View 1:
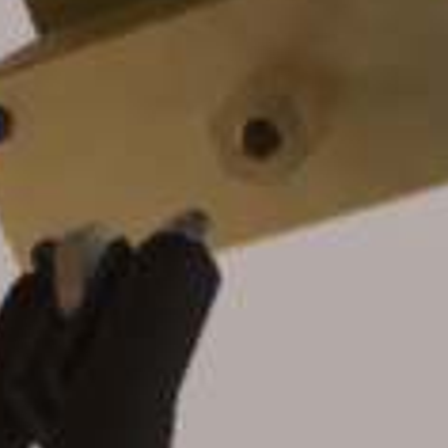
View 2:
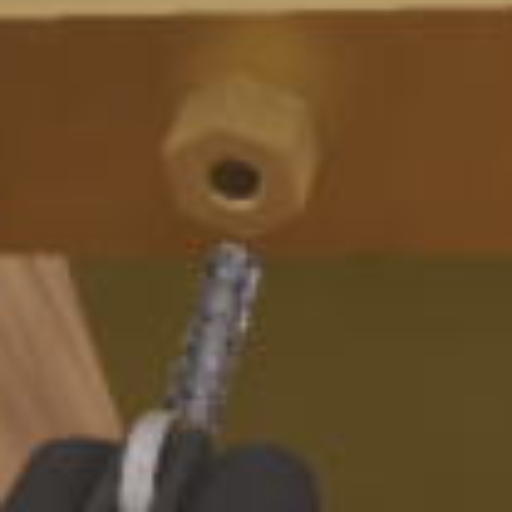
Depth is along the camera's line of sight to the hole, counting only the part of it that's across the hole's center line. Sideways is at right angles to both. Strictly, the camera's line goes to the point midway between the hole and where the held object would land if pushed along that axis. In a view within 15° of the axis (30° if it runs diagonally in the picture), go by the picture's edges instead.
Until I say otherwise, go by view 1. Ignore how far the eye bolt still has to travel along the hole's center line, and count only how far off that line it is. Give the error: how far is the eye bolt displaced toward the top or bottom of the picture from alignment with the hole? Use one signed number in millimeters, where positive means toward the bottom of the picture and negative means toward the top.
+5.2 mm
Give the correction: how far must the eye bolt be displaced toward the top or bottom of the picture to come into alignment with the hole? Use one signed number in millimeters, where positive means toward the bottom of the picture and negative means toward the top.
-5.2 mm
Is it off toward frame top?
No
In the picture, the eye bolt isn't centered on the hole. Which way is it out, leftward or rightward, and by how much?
Leftward, 2.5 mm
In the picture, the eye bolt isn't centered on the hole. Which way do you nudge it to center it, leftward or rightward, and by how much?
Rightward, 2.5 mm
